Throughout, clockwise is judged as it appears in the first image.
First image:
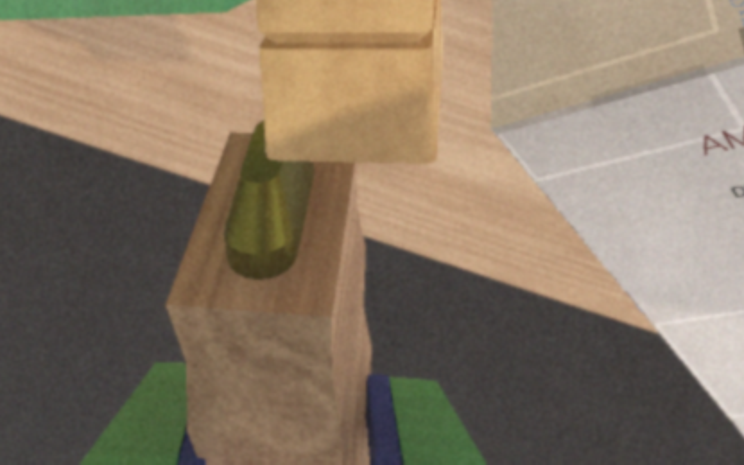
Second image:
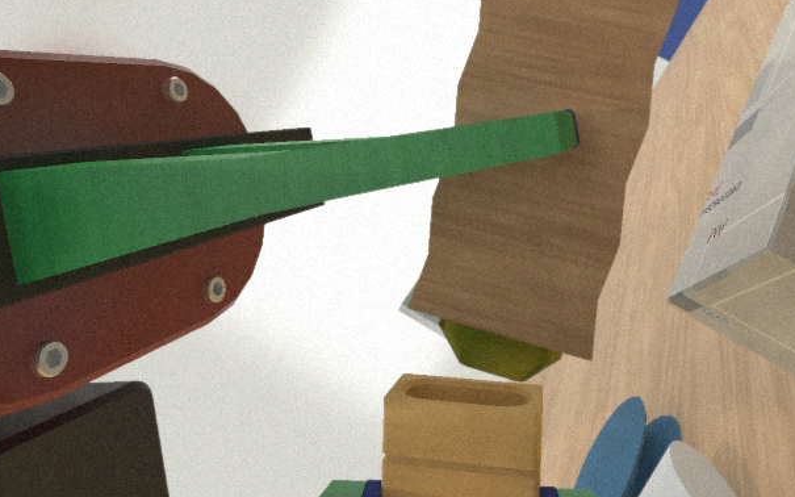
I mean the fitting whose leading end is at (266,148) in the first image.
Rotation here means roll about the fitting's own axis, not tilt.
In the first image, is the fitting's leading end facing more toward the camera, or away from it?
Toward

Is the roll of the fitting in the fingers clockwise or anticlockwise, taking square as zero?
Clockwise

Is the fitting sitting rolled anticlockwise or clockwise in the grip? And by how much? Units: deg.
Clockwise, 7°
